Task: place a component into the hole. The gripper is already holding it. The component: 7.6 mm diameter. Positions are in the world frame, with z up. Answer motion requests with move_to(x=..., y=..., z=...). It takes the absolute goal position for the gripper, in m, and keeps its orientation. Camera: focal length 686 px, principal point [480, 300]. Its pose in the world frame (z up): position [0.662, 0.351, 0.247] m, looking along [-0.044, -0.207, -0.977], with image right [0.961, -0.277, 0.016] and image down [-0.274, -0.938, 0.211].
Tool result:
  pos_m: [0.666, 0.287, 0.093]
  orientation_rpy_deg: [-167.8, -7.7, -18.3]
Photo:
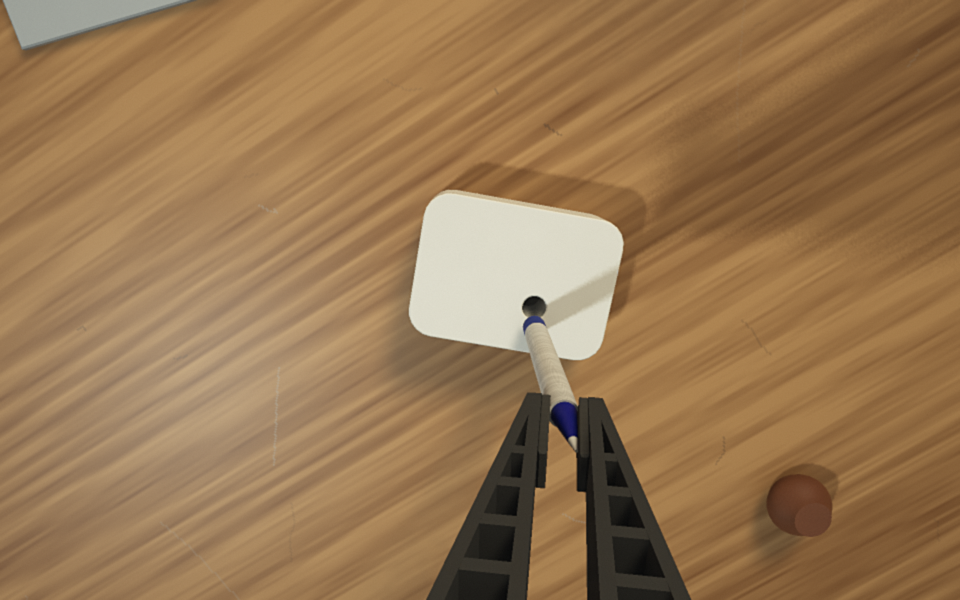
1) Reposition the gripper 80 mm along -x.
move_to(x=0.586, y=0.287, z=0.093)
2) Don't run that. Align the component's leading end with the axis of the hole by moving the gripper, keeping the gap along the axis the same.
move_to(x=0.668, y=0.292, z=0.093)
